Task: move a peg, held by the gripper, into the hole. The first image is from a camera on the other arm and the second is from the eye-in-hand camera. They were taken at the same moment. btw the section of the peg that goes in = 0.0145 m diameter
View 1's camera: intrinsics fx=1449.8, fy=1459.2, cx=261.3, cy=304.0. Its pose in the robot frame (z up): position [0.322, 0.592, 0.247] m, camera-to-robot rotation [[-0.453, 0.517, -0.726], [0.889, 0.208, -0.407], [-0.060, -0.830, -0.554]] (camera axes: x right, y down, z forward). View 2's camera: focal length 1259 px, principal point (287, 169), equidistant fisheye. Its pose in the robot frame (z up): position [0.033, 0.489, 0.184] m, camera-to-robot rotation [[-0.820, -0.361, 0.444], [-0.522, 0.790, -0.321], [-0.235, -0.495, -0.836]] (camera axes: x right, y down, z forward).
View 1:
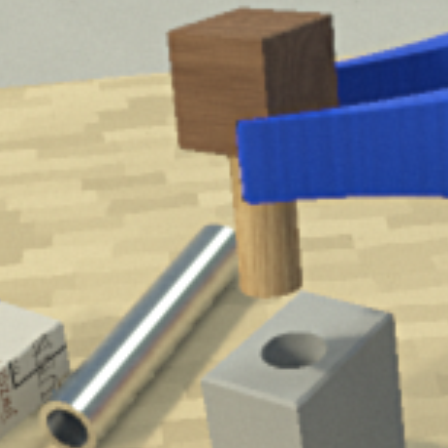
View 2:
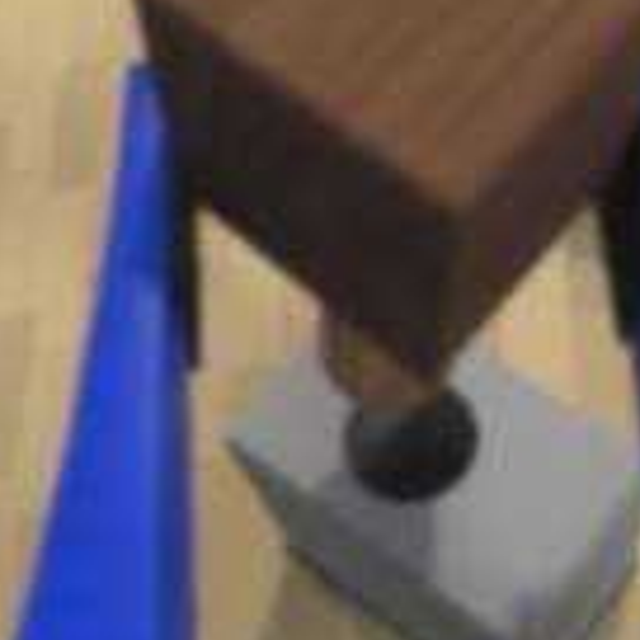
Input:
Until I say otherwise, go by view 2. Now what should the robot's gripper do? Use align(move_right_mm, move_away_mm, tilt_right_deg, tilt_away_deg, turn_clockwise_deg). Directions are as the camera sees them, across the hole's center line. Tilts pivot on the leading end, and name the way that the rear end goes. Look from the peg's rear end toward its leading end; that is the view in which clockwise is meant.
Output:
align(-0.4, -3.2, -8, 5, 0)
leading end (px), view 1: (271, 286)
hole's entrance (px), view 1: (293, 350)
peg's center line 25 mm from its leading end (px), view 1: (263, 182)
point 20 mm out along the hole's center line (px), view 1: (284, 277)
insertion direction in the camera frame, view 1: [0.12, 0.85, 0.52]
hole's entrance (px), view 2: (410, 438)
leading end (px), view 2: (387, 346)
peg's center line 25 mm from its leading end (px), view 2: (399, 233)
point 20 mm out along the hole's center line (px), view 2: (389, 367)
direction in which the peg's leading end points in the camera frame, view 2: [0.03, 0.51, 0.86]
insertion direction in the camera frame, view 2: [0.19, 0.55, 0.82]
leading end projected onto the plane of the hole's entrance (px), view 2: (406, 413)
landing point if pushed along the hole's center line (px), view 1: (280, 352)
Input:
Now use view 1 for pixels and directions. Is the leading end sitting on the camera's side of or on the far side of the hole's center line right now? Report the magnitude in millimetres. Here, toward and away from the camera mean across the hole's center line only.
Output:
0.4 mm to the camera's side
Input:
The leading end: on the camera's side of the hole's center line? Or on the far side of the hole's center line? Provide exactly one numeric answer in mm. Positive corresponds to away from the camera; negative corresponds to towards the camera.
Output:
-0.4
